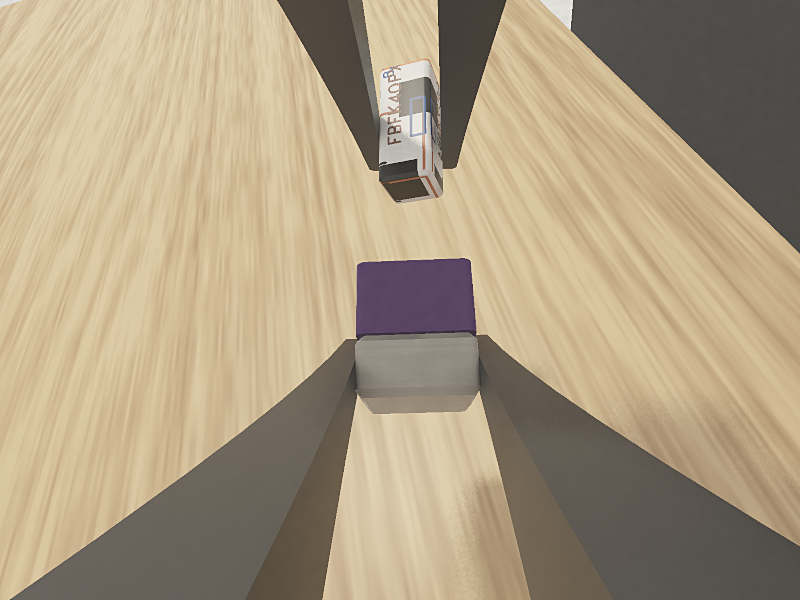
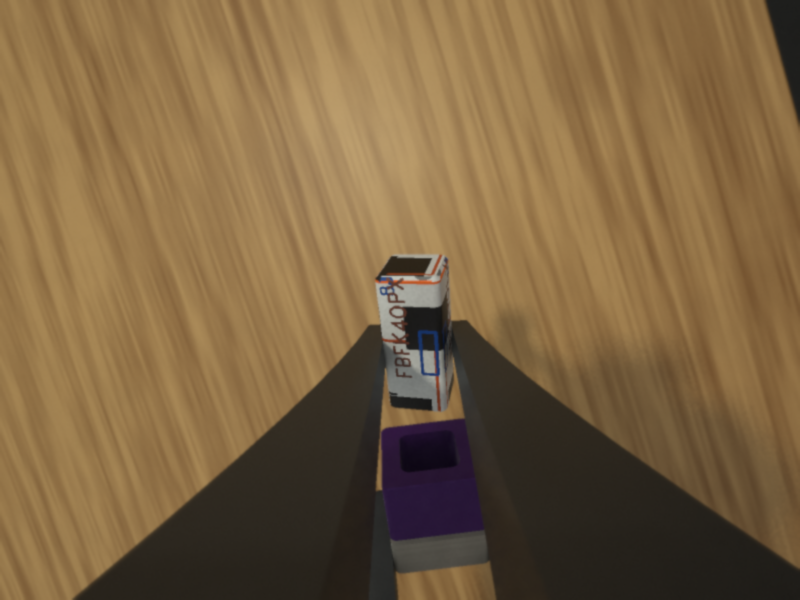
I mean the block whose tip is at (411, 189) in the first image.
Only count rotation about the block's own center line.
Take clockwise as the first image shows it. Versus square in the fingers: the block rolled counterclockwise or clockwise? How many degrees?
Counterclockwise, 13°
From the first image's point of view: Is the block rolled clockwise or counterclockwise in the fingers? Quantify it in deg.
Counterclockwise, 13°
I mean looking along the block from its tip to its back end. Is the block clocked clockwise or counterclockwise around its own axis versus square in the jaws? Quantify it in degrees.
Counterclockwise, 13°
